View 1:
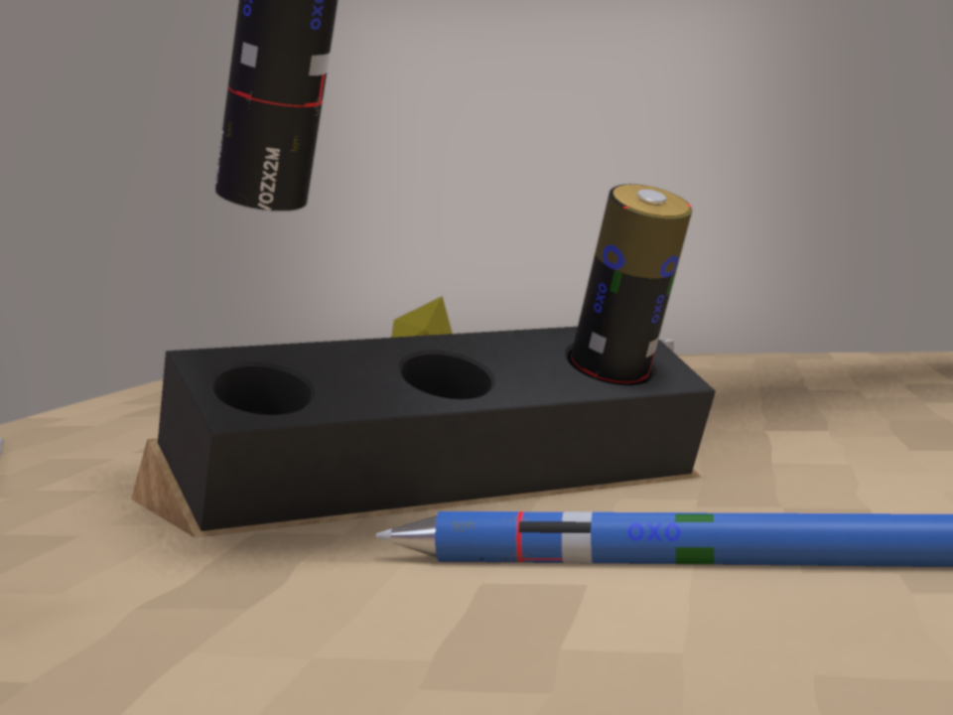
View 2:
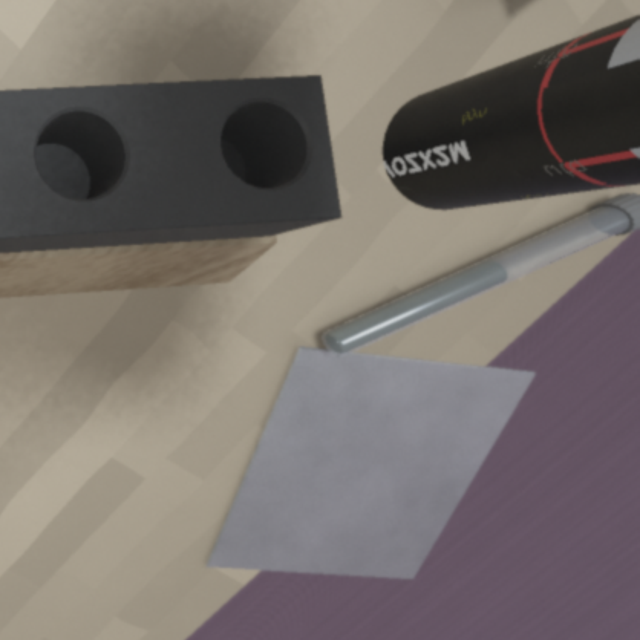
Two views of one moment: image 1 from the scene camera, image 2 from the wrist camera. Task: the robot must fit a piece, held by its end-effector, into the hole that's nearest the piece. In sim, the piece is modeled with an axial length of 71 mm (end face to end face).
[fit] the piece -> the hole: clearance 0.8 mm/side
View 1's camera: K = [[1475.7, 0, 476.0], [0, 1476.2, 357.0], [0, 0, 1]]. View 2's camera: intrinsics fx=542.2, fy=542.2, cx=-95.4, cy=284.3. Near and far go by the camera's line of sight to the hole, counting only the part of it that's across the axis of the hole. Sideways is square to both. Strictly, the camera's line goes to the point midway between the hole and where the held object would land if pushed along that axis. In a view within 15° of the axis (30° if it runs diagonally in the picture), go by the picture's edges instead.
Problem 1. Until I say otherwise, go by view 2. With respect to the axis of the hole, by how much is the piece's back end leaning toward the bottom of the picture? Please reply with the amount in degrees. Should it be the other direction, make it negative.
4
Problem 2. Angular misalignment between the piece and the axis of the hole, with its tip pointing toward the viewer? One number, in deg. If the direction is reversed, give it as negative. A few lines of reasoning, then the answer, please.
If it were straight, the piece would be seen about 49° from end-on
It's seen about 45° from end-on
Its back end leans 49 - 45 = 4° toward the viewer, so its tip points away from the viewer
Answer: -4
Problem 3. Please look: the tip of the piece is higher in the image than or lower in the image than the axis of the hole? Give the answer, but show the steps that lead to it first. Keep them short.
Tip at (440, 150), hole at (266, 143)
Gap along the axis ≈ 40.6 mm
Pushed straight in, it lands at (273, 206)
Its miss has a component of 60.6 px toward the bottom of the picture
Scale that way ≈ 3.99 px/mm
Offset = 60.6 / 3.99 = 15.2 mm
Answer: lower
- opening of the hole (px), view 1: (262, 387)
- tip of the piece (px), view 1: (260, 197)
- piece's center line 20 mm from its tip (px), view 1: (273, 111)
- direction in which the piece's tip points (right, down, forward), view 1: [-0.19, 0.92, 0.35]
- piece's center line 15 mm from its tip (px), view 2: (539, 126)
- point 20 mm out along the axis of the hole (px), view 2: (331, 110)
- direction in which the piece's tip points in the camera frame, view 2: [0.01, -0.01, 1.00]
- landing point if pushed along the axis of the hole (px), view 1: (242, 353)
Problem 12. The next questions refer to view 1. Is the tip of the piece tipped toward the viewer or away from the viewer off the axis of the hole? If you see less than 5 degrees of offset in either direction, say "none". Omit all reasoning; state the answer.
toward
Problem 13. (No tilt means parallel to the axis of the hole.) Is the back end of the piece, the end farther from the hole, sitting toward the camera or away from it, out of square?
Away from it
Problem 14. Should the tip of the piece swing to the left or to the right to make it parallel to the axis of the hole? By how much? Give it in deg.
1 degree right
